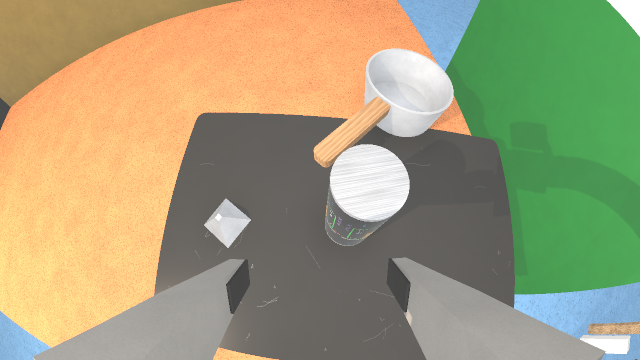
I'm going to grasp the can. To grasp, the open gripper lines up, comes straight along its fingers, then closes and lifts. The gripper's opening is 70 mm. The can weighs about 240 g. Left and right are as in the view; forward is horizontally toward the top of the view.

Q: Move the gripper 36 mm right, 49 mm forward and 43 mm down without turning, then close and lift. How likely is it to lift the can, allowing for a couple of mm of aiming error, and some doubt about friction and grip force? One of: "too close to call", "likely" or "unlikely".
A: likely

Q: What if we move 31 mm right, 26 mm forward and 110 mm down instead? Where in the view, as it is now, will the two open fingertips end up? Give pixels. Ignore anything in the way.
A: (314, 247) and (386, 244)

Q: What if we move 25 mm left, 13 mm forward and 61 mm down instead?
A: (239, 254) and (331, 255)
